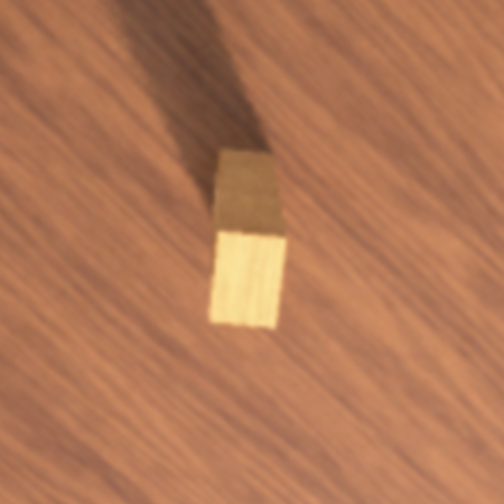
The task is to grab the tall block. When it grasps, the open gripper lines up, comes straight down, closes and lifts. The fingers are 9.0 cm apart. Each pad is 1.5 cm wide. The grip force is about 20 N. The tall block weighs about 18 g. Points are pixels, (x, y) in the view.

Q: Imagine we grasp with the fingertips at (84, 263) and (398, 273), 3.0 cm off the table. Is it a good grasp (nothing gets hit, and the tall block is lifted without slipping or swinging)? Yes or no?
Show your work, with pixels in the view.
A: Way in: clear.
The fingers overlap it by 4.8 cm from their tips.
Width at the pads: 1.6 cm
Once gripped, the pads press on it head-on.
Weight: about 18 g
Center of mass: (244, 228), 1.1 cm horizontally from the middle of where it's gripped
The pads can hold that.
Answer: Yes
